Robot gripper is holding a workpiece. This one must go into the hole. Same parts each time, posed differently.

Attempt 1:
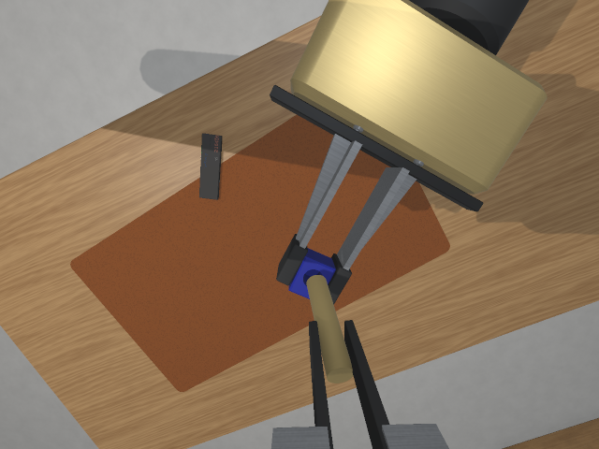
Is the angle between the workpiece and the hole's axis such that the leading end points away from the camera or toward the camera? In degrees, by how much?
21° toward
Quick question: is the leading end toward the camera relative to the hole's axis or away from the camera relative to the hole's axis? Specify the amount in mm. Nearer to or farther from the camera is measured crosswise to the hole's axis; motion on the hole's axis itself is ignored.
0.3 mm away
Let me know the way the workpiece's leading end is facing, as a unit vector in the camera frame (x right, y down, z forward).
[-0.13, -0.54, 0.83]

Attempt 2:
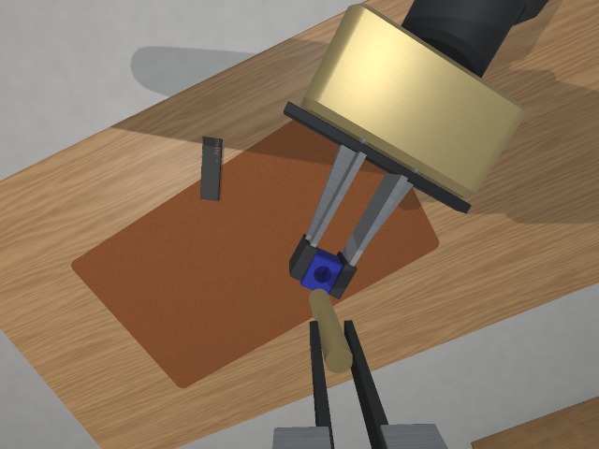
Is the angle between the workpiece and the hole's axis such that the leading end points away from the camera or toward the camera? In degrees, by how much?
1° toward
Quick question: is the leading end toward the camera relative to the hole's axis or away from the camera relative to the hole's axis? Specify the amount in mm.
3.7 mm away
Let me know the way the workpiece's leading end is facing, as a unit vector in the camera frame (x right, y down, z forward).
[-0.09, -0.23, 0.97]

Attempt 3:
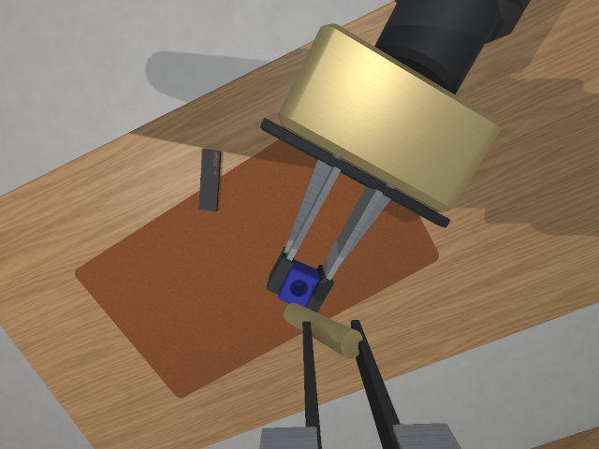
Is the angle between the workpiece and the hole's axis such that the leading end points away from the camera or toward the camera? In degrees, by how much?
13° away
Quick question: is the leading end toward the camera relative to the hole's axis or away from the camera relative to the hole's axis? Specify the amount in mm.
4.7 mm away
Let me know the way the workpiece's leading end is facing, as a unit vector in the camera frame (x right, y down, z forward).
[-0.46, 0.03, 0.88]

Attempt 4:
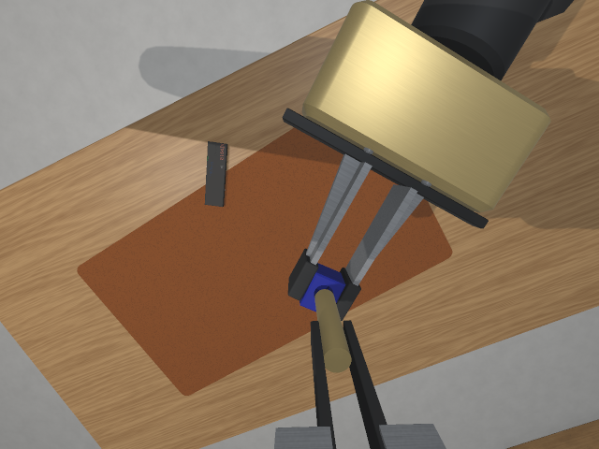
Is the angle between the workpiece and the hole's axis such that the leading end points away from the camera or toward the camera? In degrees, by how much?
0°
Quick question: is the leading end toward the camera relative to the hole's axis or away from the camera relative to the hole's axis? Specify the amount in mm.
0.0 mm
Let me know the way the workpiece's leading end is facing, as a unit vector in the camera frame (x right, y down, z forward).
[-0.01, -0.21, 0.98]

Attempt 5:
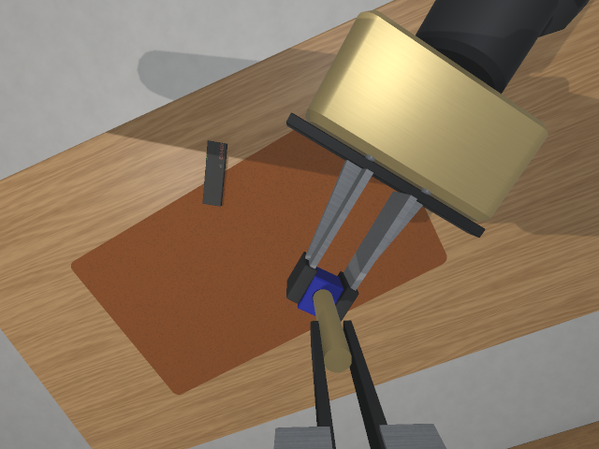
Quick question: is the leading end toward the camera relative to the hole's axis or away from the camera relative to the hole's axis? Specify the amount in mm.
2.5 mm toward
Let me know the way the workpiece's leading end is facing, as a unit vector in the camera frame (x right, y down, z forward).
[-0.03, -0.21, 0.98]
